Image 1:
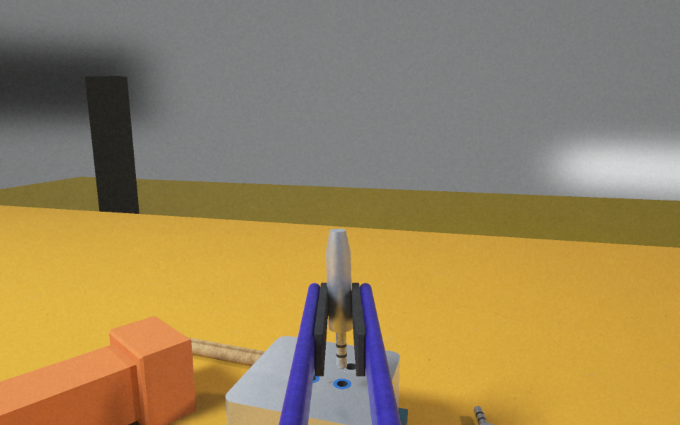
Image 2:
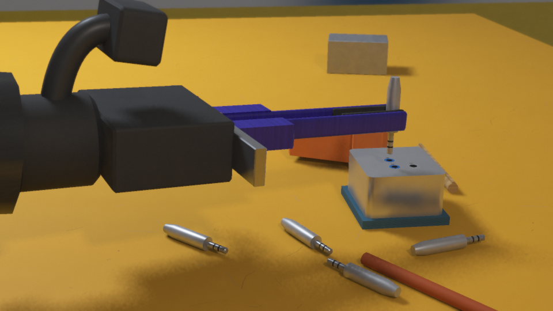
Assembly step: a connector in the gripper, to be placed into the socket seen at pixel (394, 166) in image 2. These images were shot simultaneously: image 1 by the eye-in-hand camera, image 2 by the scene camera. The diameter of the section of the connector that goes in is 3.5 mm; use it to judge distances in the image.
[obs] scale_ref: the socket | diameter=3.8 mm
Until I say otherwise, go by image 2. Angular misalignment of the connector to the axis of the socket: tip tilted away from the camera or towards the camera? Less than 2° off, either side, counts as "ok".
Towards
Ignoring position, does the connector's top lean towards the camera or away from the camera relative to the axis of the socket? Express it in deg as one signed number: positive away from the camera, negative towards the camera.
2
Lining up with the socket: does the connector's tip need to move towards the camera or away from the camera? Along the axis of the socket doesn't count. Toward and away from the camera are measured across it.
Away
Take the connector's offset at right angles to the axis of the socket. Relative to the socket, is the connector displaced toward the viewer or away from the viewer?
Toward the viewer
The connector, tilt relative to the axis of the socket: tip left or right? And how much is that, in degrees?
1° left
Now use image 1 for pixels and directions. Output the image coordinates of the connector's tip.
x=342, y=367
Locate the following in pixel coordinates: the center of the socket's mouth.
x=342, y=383
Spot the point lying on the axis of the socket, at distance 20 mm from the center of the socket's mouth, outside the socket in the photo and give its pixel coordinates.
x=342, y=329
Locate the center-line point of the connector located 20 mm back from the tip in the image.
x=340, y=310
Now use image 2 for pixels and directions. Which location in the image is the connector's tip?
x=389, y=154
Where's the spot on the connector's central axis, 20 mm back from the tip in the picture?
x=391, y=121
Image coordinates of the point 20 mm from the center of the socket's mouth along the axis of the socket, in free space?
x=396, y=134
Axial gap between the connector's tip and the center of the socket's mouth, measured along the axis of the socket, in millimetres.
8.6 mm
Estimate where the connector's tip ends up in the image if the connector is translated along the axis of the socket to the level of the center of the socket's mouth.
x=388, y=167
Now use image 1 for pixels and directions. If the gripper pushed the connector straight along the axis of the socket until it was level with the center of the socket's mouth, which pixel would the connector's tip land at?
x=341, y=390
